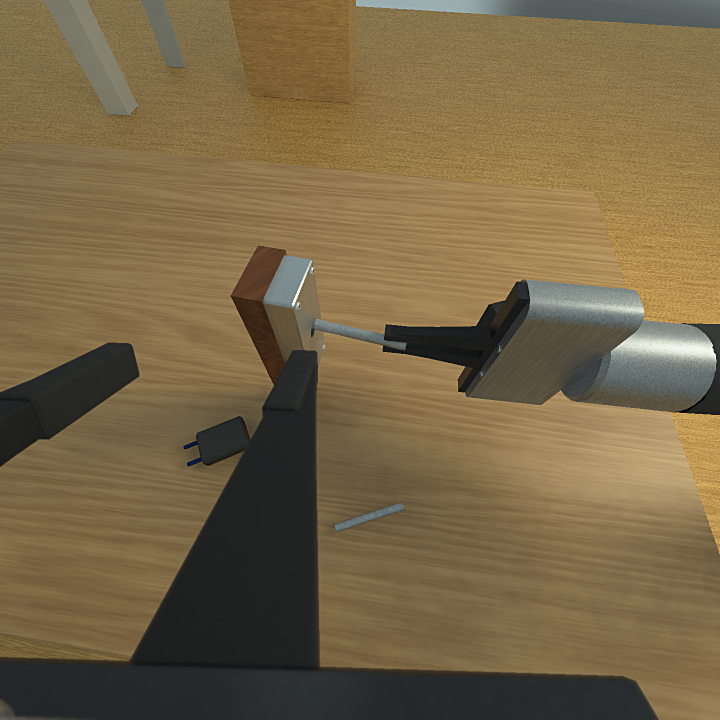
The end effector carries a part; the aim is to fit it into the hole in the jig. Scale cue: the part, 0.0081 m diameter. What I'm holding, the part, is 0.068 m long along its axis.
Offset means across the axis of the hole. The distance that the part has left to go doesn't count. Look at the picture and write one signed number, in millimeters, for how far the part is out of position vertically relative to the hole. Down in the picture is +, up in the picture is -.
-5.3 mm
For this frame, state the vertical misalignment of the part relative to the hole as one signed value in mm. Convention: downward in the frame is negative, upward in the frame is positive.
+5.3 mm
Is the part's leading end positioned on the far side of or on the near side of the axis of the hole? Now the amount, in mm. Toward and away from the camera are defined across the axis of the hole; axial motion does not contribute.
Can't tell exactly from this view: probably between 2.0 mm to the near side and 10.0 mm to the far side. A closer look or another angle would help.
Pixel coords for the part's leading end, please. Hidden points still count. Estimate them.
(315, 324)
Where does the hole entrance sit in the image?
(312, 331)
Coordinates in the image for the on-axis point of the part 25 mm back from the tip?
(347, 331)
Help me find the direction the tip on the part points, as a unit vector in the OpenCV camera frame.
[-0.96, -0.24, 0.14]
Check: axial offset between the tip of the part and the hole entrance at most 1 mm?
Yes
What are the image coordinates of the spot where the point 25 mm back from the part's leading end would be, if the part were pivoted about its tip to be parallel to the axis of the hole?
(348, 330)
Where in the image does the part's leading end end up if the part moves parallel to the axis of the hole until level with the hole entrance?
(314, 323)
